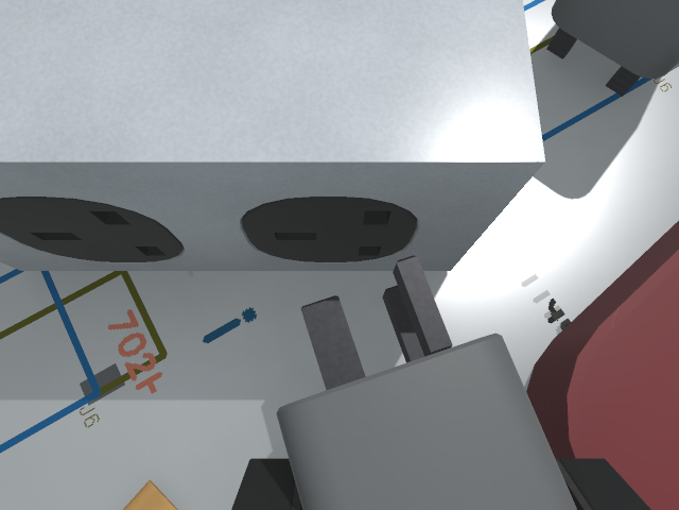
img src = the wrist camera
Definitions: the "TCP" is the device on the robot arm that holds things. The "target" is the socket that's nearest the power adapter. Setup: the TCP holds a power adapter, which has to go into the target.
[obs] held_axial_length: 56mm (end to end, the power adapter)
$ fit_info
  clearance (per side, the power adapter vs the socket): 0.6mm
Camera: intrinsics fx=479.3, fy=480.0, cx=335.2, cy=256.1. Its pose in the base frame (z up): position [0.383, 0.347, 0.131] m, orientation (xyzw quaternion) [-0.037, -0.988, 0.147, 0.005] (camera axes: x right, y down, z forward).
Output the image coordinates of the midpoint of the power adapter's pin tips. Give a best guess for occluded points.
[353, 291]

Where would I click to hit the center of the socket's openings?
[329, 236]

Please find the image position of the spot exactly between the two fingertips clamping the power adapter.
[425, 493]

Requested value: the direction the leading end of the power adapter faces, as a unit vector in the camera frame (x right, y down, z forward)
[-0.31, -0.91, 0.29]

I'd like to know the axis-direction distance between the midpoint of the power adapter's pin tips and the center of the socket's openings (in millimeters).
13.1 mm

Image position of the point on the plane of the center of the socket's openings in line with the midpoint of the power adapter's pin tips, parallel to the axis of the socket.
[353, 231]

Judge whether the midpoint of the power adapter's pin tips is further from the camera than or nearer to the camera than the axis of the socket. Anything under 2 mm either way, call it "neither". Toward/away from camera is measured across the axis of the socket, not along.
nearer

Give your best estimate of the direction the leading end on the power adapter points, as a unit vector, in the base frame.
[0.24, -0.97, -0.01]

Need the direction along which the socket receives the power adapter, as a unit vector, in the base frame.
[-0.07, -1.00, 0.00]

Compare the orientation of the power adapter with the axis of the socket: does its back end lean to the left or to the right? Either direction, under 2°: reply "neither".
right

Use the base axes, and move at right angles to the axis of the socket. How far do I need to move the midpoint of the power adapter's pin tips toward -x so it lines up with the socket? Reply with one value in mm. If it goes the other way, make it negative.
-5.1
